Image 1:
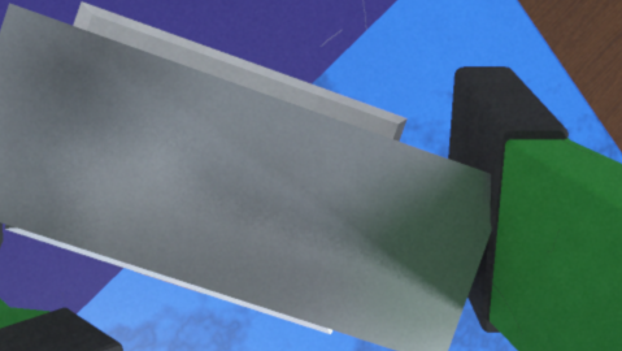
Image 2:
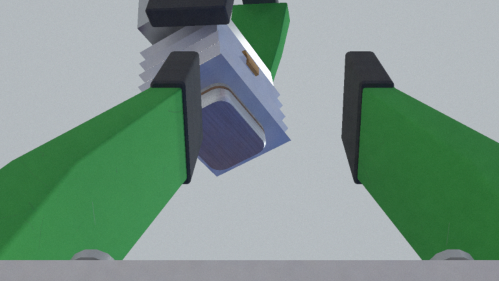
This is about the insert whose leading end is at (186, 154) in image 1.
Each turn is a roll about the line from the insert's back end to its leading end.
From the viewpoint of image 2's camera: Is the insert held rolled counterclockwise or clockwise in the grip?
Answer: counterclockwise

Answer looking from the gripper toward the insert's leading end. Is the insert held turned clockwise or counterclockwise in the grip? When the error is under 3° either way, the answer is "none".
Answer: clockwise
